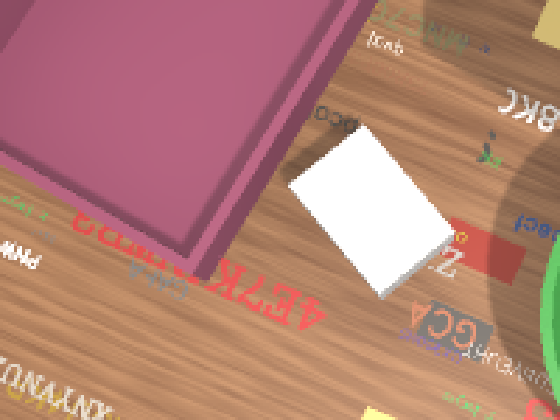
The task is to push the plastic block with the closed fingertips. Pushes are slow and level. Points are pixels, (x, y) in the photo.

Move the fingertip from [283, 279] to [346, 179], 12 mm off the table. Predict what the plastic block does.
It slides, and turns clockwise by about 35° (seen from above).

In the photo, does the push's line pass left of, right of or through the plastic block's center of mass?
Left of it

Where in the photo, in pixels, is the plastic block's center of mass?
[372, 214]
